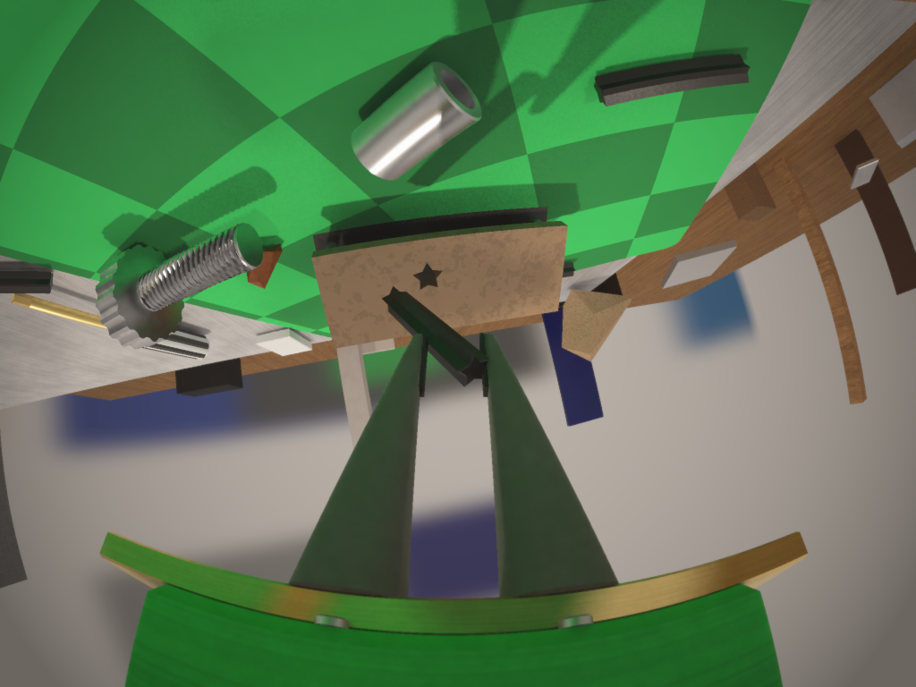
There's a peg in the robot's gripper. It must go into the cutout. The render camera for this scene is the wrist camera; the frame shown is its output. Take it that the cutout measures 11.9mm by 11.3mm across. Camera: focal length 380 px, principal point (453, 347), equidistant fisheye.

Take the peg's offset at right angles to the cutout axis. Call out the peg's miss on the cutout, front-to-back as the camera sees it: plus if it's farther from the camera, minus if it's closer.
-3.5 mm
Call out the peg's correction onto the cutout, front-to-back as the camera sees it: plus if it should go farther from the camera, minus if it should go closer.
+3.5 mm
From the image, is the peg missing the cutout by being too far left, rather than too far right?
Yes
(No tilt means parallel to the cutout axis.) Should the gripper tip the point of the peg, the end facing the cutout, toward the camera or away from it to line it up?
Toward the camera
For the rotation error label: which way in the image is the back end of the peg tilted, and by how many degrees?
Right, 17.7°
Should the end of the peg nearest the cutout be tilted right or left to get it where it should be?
right
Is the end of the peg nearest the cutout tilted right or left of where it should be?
left
